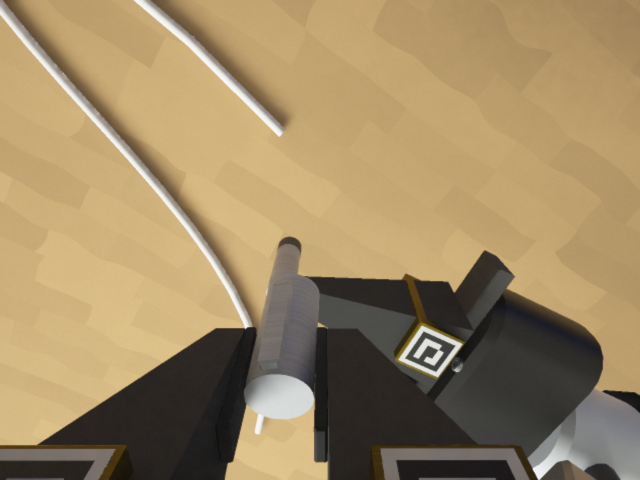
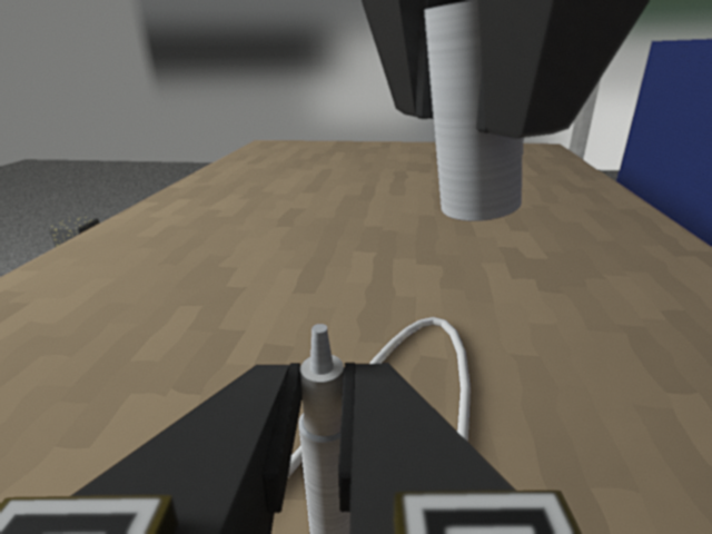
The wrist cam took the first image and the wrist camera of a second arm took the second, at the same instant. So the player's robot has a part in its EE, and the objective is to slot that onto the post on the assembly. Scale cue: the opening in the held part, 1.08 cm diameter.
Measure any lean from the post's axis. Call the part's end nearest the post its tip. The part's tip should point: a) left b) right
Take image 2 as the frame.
a
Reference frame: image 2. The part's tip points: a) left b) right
b
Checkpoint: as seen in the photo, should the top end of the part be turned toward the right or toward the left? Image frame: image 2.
right
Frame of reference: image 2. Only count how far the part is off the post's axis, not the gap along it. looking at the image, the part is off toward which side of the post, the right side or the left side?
the right side
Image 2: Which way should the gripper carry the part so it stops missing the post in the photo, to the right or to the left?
It should carry it to the left.
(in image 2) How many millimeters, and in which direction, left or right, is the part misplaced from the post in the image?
28.9 mm, right
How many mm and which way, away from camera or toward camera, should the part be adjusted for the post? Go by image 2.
6.1 mm toward the camera.
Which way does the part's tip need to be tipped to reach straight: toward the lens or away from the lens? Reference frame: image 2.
Toward the lens, by 3.4°.
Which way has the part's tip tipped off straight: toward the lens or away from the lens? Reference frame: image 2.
Away from the lens, by 3.4°.
